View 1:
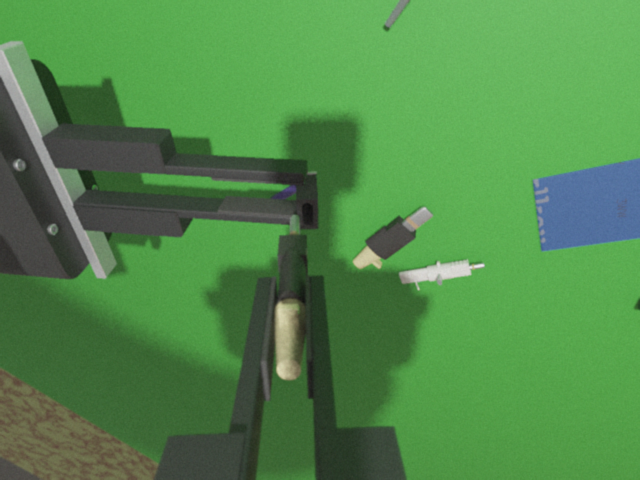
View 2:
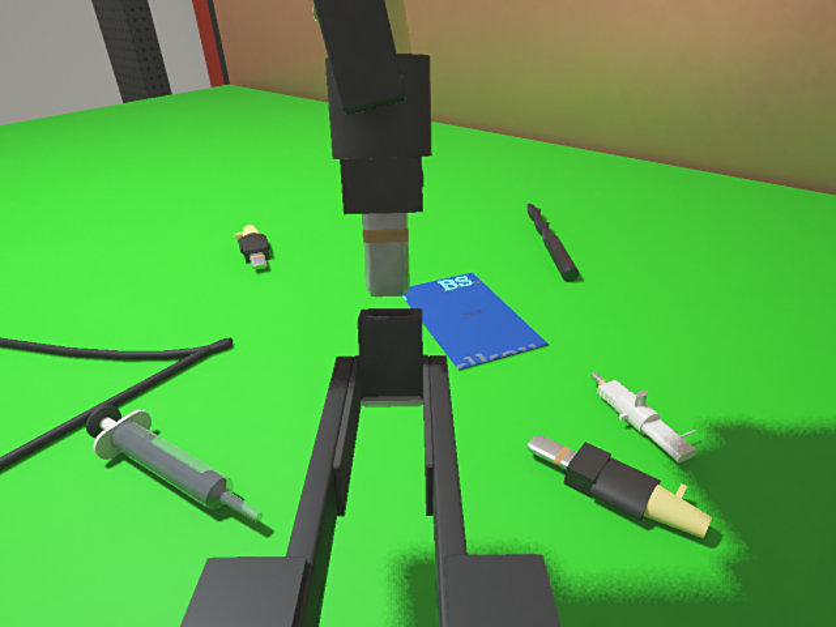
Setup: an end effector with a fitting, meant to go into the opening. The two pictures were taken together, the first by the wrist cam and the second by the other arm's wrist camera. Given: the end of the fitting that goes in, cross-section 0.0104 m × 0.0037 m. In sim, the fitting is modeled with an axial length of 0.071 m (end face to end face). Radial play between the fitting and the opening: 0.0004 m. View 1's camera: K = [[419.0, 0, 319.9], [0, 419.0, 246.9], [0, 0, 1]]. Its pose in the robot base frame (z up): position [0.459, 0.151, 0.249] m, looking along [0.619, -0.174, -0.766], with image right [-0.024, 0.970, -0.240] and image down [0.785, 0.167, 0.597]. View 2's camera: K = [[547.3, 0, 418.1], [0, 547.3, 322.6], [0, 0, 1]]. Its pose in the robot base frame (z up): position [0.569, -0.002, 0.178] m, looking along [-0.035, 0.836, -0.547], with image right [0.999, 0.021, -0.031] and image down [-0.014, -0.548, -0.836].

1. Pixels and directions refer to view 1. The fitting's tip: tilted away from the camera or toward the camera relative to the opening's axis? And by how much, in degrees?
1° away

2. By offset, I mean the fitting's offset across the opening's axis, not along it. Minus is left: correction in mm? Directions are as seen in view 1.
5.1 mm

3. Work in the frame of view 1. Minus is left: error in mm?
-5.1 mm

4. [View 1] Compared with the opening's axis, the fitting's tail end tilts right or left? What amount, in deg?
1° left
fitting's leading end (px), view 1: (295, 223)
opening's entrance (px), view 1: (307, 215)
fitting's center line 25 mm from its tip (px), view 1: (293, 262)
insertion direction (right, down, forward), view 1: [-0.04, -0.63, 0.77]
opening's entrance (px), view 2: (390, 312)
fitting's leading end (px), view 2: (388, 295)
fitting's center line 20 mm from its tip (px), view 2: (384, 208)
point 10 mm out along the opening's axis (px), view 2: (389, 273)
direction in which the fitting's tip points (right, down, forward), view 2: [0.03, 0.95, 0.31]
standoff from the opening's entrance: 5.8 mm
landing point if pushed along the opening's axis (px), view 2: (389, 318)
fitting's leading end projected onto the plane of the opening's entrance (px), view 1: (295, 215)
